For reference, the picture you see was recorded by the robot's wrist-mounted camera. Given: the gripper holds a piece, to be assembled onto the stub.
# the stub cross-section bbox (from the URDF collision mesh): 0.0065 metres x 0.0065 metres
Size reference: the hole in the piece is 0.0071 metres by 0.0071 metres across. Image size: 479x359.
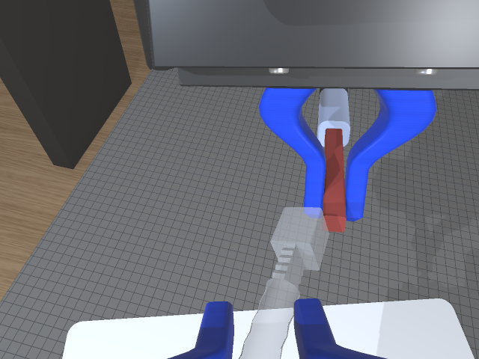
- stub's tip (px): (333, 224)
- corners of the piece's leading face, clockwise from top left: (283, 206), (321, 206), (329, 234), (293, 232)
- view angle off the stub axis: 45.2 deg
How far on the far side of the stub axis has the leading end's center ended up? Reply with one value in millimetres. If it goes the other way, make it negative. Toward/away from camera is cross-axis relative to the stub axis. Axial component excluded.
-7.3
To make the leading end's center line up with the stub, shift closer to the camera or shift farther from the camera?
farther
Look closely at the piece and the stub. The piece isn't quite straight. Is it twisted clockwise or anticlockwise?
anticlockwise
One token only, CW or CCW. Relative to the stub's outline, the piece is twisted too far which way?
CCW
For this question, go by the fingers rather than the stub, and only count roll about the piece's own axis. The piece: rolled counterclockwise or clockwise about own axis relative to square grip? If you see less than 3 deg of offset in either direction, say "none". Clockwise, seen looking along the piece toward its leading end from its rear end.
counterclockwise
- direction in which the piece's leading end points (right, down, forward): [0.37, -0.64, 0.67]
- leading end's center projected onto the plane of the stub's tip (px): (308, 204)
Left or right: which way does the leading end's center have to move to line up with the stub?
right
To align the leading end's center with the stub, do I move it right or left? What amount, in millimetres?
7.5 mm right
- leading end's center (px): (306, 220)
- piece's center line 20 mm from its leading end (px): (286, 280)
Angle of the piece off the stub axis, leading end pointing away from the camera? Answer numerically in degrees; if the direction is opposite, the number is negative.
-3.0
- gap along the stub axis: 6.5 mm
